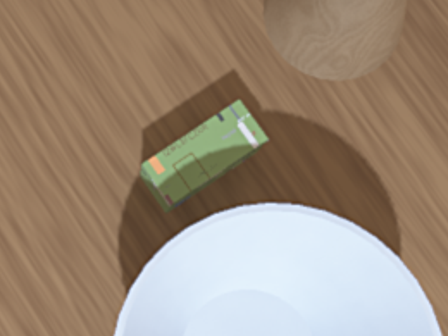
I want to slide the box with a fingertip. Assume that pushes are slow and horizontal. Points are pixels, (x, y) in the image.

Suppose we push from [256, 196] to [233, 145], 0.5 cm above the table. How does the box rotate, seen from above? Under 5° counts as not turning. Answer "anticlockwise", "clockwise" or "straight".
anticlockwise
